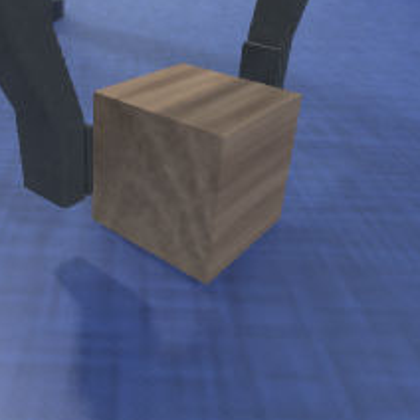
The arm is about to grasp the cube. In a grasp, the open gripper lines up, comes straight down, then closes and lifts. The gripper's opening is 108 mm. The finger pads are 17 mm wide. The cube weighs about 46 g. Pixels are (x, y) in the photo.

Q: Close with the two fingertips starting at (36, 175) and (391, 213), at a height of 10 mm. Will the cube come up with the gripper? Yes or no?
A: Yes
